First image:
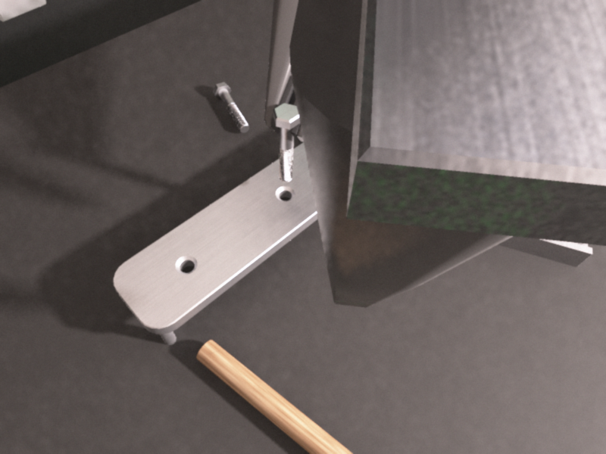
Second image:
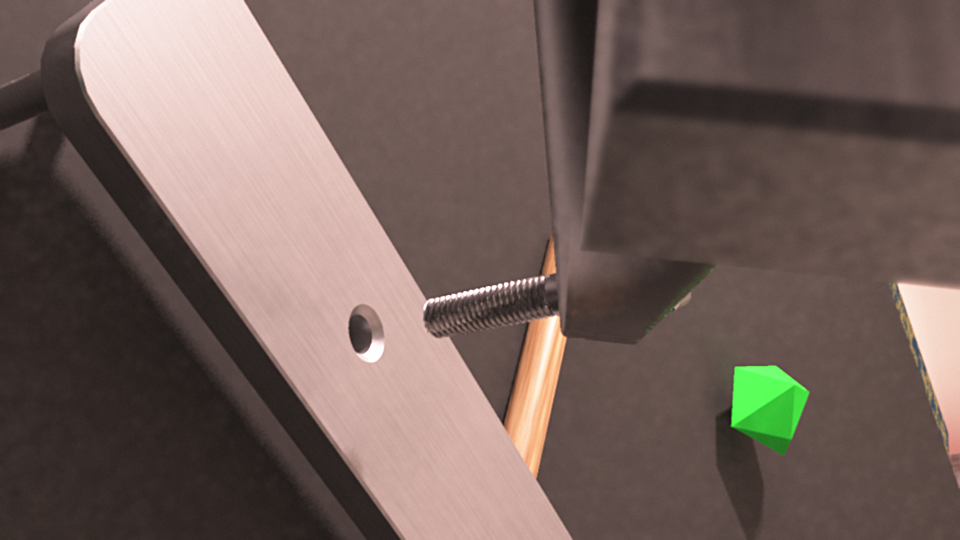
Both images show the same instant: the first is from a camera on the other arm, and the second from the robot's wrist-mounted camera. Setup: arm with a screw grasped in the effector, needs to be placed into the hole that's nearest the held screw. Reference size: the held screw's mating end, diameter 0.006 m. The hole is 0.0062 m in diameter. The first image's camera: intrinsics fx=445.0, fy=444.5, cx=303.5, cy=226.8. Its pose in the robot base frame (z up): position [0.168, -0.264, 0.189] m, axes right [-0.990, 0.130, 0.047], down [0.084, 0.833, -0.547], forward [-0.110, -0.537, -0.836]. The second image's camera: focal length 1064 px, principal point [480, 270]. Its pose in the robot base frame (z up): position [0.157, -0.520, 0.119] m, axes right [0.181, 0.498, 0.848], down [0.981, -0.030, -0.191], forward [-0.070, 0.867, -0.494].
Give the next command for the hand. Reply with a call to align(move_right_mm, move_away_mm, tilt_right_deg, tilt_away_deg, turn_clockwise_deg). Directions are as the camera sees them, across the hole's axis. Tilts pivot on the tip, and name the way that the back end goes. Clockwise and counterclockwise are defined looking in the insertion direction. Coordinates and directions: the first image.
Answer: align(0.0, 0.0, 0, 0, 0)
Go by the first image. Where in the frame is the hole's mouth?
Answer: [285, 193]
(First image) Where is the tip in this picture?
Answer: [285, 177]
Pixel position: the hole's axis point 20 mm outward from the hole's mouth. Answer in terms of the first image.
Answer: [285, 165]
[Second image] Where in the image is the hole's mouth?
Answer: [366, 332]
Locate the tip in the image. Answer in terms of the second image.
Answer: [433, 319]
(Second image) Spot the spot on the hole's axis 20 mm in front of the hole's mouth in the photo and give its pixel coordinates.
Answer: [478, 310]
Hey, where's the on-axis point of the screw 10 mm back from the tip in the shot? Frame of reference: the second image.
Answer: [491, 307]
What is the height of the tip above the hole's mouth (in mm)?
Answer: 12.1
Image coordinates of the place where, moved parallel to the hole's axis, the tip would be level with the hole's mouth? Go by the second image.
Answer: [366, 332]
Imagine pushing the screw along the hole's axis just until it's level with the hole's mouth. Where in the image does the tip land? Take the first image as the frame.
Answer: [285, 193]
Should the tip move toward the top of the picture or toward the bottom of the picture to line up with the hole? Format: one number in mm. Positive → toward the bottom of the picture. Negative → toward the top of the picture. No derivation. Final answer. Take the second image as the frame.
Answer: 0.0
